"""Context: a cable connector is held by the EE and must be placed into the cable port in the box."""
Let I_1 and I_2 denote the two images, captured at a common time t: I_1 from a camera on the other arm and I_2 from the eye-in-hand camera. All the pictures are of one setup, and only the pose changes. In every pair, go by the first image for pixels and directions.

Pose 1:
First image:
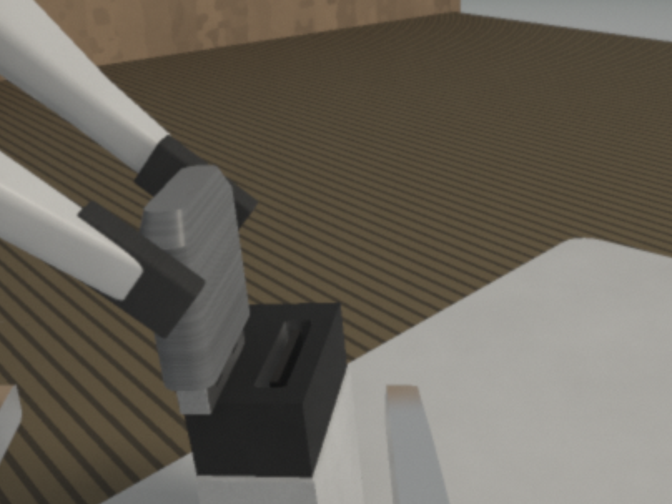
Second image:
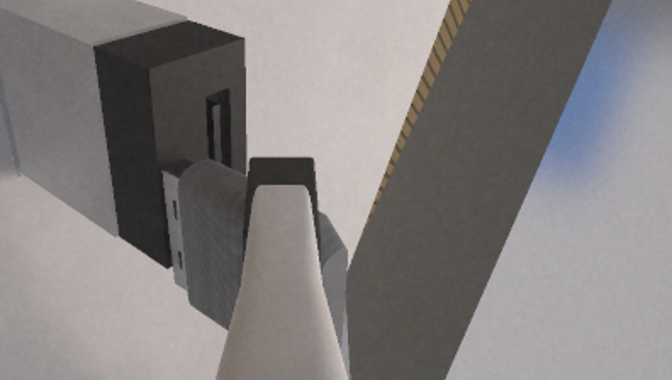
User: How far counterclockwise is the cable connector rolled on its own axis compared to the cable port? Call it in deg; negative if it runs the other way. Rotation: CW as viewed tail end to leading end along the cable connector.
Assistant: 1

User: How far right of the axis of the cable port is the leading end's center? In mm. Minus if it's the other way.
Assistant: -17.5

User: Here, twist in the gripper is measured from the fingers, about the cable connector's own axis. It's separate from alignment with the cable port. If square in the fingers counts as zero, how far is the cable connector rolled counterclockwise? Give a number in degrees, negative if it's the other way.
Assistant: 0

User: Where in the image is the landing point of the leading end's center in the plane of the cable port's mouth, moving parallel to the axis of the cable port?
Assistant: (215, 377)

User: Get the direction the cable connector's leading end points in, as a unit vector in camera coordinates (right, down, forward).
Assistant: [0.09, 0.88, 0.46]

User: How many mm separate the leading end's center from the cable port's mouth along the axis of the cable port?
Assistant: 0.3 mm

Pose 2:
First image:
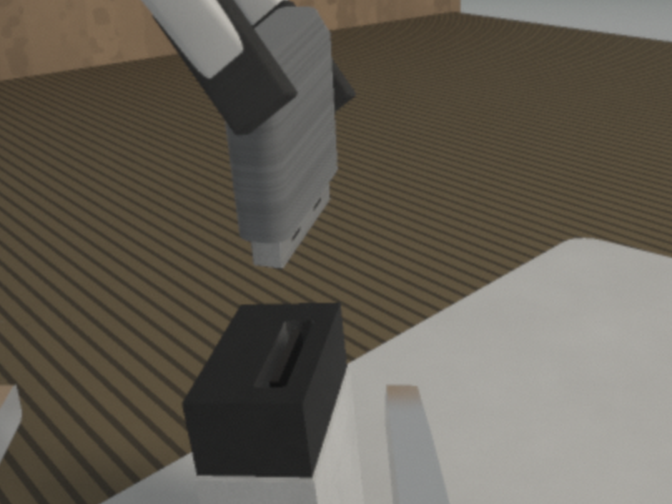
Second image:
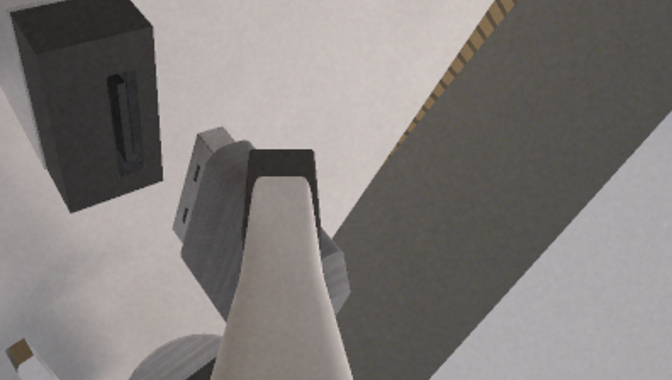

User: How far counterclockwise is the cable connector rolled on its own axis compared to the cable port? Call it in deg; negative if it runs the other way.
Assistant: -9

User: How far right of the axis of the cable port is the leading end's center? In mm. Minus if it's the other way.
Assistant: 5.8

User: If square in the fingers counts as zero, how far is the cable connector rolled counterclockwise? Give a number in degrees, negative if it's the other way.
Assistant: -4

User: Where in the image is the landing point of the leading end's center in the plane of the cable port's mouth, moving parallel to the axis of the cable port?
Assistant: (308, 344)

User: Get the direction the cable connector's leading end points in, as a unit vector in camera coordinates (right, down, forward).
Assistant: [0.06, 0.81, 0.59]

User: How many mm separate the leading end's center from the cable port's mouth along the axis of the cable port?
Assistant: 29.6 mm

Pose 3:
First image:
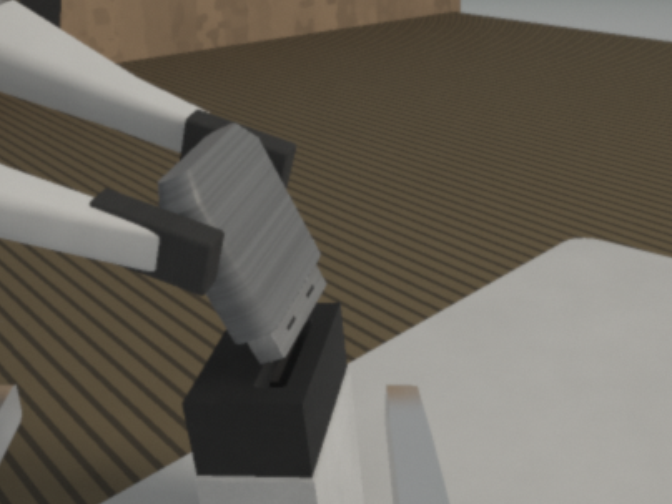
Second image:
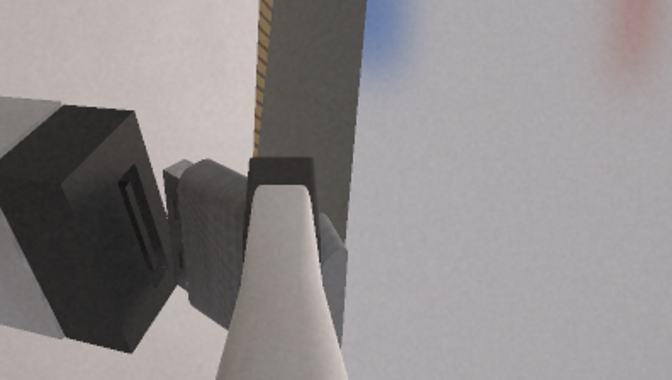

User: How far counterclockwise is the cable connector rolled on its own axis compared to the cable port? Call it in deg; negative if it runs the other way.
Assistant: -8

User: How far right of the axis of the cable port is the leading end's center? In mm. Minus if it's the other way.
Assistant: 3.4

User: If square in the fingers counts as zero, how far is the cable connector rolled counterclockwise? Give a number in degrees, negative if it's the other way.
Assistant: 0

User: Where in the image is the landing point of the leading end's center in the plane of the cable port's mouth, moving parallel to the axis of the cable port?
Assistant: (299, 351)

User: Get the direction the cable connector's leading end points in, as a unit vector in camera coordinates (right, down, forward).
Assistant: [0.45, 0.80, 0.40]

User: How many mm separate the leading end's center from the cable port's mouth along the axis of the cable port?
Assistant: 7.7 mm

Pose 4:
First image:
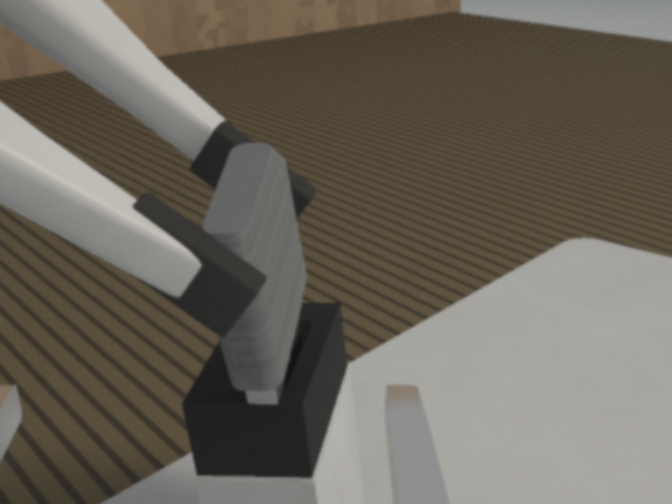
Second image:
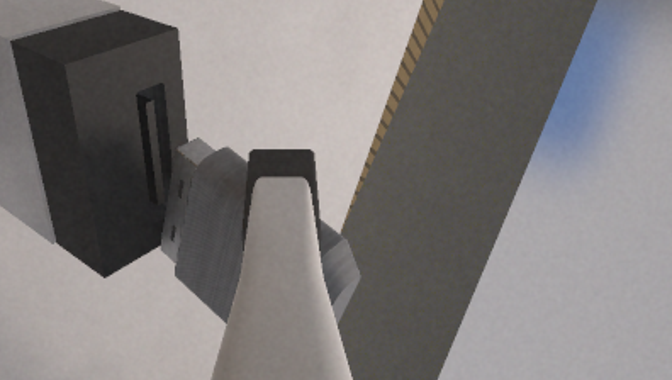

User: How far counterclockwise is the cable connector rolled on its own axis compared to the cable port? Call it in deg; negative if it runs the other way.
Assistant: 0

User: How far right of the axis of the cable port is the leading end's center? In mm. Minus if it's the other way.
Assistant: -2.0

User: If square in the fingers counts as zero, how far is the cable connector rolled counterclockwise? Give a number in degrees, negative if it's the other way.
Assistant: 0

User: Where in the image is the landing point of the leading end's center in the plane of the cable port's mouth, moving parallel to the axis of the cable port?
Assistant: (279, 369)

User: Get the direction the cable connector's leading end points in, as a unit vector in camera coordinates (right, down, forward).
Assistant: [0.12, 0.71, 0.70]

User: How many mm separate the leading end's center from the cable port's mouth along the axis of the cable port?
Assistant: 5.1 mm

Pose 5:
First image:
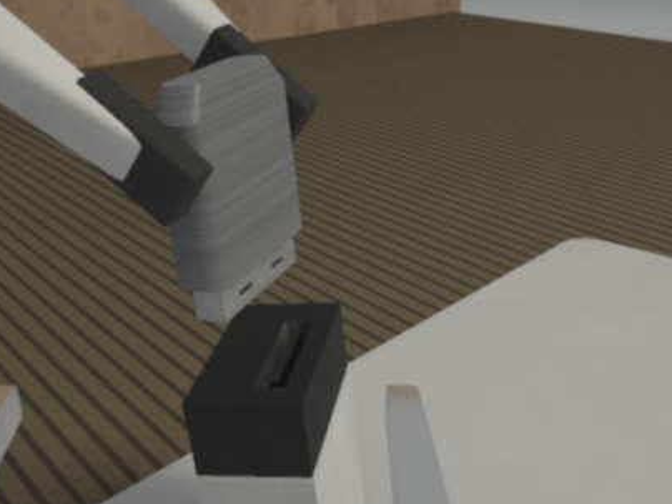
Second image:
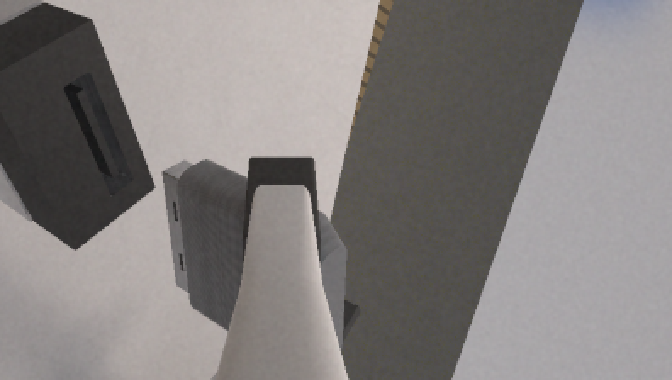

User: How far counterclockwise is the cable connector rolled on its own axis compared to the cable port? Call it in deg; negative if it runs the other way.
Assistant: -13

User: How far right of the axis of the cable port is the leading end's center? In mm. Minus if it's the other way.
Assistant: -6.0

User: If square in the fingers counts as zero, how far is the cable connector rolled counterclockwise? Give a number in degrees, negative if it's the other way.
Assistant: 0

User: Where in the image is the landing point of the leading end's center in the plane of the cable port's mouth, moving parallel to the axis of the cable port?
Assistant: (264, 386)

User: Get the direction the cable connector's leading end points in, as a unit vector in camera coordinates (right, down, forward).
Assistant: [0.10, 0.89, 0.44]

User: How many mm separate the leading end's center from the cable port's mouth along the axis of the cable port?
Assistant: 24.2 mm

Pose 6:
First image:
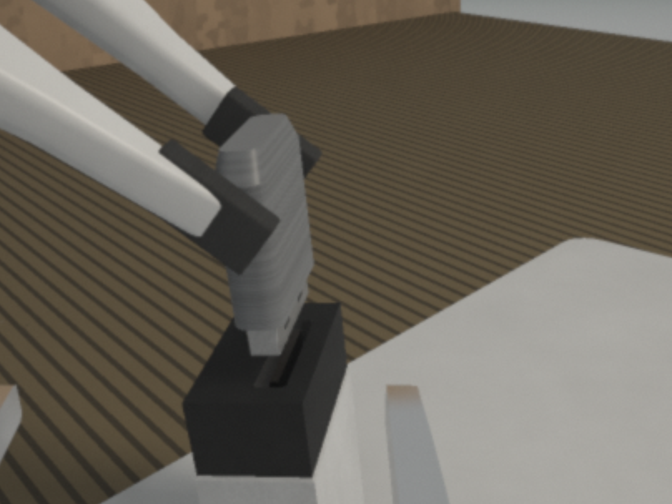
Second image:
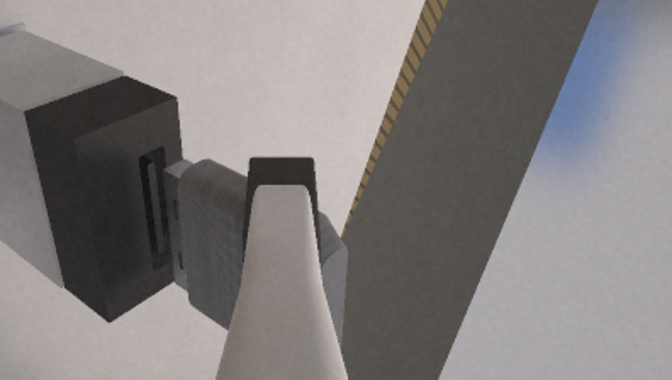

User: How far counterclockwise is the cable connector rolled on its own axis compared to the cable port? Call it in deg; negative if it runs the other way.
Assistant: 0

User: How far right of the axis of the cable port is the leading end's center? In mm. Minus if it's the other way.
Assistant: 0.0

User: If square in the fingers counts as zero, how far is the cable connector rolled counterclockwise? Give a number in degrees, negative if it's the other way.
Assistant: 0

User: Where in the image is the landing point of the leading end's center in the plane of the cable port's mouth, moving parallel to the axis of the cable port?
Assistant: (285, 351)

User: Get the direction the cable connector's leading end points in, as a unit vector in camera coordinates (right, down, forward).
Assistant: [0.10, 0.88, 0.46]

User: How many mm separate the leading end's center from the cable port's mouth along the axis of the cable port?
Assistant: 7.9 mm
